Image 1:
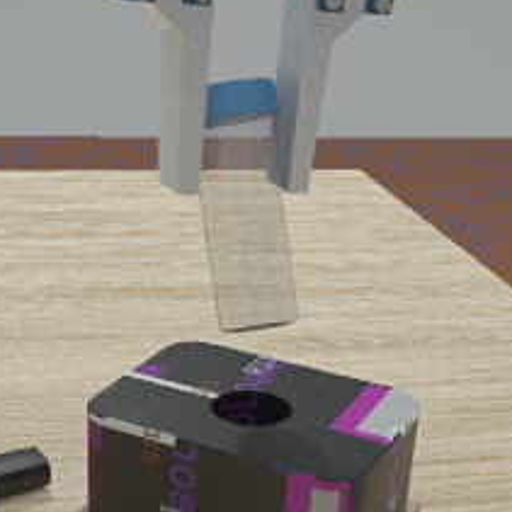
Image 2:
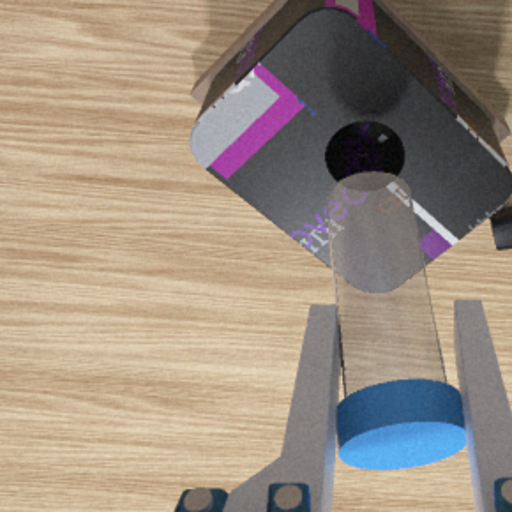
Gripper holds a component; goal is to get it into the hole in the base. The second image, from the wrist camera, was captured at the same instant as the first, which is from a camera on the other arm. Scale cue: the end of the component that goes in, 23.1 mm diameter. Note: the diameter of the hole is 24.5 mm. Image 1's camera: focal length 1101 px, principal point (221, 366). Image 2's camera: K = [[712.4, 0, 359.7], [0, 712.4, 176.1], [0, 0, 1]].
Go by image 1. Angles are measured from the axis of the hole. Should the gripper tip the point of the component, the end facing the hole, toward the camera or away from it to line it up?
Away from it
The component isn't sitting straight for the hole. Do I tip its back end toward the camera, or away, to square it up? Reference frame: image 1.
Toward
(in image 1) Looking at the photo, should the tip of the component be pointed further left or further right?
It should be pointed further left.
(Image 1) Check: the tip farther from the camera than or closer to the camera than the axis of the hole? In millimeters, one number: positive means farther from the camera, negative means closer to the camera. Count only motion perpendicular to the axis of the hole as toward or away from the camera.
-2.1
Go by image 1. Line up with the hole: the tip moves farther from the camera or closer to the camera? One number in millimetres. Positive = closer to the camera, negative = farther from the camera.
-2.1
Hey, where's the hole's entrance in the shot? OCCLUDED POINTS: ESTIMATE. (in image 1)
(251, 407)
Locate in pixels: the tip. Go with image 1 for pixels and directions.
(259, 326)
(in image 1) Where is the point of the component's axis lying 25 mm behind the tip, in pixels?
(246, 239)
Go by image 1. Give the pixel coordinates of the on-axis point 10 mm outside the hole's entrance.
(253, 377)
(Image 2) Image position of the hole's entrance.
(365, 157)
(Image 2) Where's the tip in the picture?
(367, 196)
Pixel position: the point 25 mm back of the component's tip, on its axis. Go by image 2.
(379, 275)
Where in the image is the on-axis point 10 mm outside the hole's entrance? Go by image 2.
(366, 173)
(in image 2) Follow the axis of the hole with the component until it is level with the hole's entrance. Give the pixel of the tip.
(365, 150)
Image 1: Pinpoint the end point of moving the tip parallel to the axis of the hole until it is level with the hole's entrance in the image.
(253, 410)
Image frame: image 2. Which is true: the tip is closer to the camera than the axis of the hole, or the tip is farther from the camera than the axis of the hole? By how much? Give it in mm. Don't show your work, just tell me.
2.2 mm closer
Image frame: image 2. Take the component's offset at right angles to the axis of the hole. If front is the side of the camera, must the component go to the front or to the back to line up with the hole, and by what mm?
To the back, 2.2 mm.
